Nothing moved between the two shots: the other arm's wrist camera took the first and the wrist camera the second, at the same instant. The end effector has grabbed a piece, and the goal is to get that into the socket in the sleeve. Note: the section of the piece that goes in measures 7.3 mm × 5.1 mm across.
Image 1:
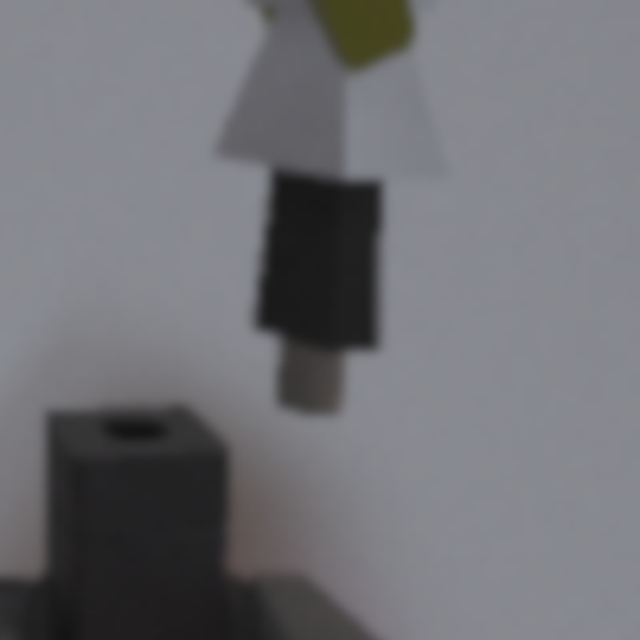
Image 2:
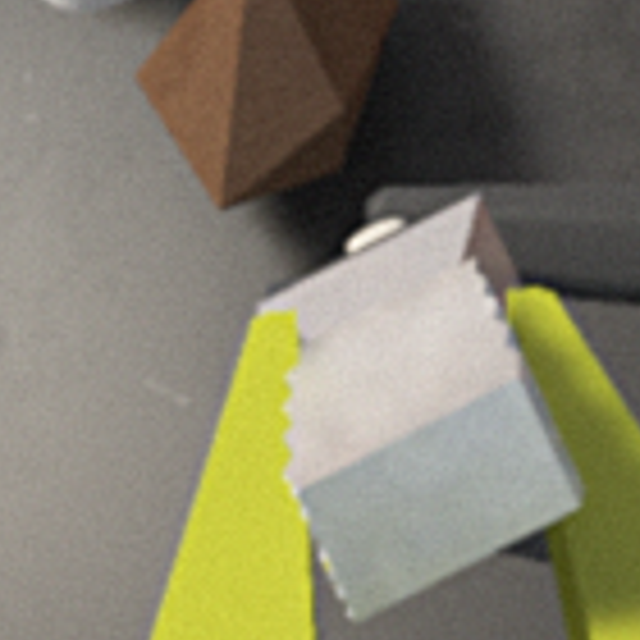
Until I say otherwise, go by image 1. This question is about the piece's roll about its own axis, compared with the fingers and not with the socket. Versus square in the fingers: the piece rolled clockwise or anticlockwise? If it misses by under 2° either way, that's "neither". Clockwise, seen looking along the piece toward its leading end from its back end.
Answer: anticlockwise
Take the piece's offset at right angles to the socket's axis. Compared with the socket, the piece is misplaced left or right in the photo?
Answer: Right
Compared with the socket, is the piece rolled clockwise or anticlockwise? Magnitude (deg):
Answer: anticlockwise, 17°
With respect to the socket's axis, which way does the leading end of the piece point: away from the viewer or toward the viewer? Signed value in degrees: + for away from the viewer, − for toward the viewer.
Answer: -2
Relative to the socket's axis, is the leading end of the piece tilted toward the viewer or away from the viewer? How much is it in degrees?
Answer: toward, 2°
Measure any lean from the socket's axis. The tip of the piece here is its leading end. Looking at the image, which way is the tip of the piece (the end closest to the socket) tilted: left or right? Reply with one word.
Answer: left
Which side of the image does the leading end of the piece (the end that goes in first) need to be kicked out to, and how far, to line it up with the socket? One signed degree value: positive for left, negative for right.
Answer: -2°
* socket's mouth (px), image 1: (134,429)
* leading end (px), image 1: (308,408)
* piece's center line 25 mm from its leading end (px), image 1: (328,133)
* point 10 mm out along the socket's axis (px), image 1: (135,324)
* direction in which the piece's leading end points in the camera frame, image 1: [-0.04, 0.96, 0.26]
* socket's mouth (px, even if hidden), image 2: (364,415)
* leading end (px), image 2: (383,251)
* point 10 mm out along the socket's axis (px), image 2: (373,454)
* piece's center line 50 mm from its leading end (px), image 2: (420,420)
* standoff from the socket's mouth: 2.4 mm
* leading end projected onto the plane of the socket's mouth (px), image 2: (381,245)
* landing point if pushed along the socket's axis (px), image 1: (307,433)
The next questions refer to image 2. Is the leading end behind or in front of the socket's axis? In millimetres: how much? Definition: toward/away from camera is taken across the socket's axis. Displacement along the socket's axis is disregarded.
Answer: in front, 15.1 mm
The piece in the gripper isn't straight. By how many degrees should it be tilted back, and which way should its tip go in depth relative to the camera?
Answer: 3°, tip toward the camera
